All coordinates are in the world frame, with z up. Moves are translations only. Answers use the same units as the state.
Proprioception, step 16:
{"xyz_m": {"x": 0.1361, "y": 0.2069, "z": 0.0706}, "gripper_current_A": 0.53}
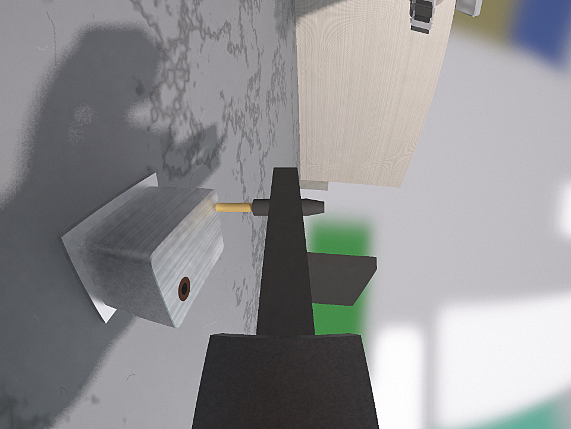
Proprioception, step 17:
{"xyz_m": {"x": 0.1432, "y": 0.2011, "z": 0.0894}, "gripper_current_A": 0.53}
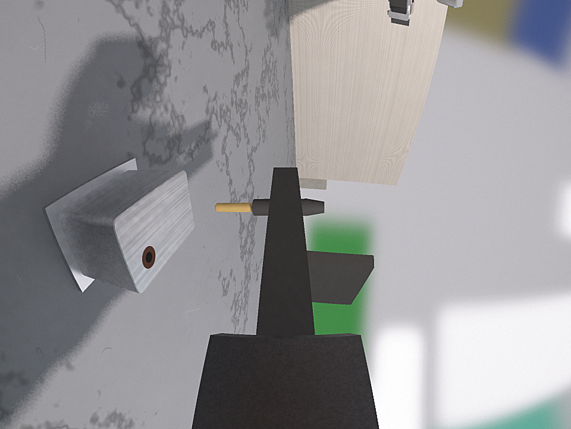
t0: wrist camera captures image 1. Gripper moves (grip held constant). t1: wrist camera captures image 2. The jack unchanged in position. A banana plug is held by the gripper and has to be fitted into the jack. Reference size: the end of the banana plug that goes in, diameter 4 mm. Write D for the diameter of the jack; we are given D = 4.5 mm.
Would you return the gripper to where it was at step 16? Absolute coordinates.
{"x": 0.1361, "y": 0.2069, "z": 0.0706}
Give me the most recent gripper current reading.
0.53 A
